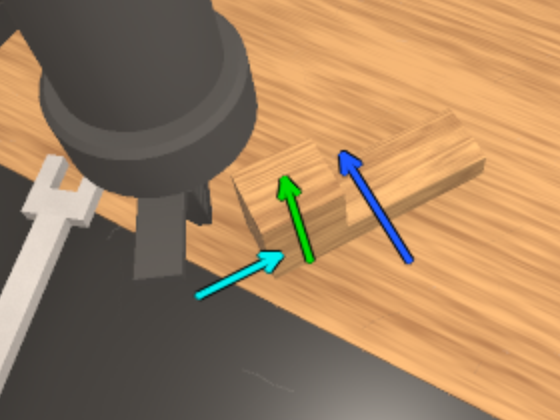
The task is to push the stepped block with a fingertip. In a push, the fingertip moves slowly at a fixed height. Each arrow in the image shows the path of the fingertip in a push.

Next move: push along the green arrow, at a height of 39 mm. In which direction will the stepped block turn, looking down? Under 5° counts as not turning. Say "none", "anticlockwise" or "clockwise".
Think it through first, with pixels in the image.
The push goes from [310, 260] to [284, 179].
In the image, it goes mostly up.
The center of mass is at [338, 193]. Projected to the push's height, it's at [336, 171].
The push's line passes left of the center of mass.
Pushing up, left of the center of mass, turns it clockwise.
Answer: clockwise
